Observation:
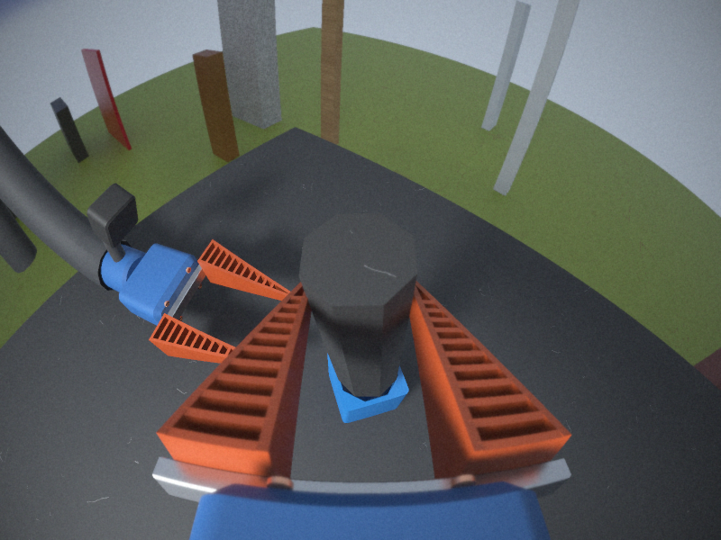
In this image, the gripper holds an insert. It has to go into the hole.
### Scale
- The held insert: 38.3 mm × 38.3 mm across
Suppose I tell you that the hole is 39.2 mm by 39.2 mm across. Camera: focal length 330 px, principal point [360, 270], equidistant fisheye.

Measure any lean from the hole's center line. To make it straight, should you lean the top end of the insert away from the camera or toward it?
away
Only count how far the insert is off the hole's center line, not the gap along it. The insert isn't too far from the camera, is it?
No, it isn't.
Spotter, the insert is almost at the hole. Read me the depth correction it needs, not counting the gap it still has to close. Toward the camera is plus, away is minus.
-1.4 mm
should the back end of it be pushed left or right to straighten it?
right
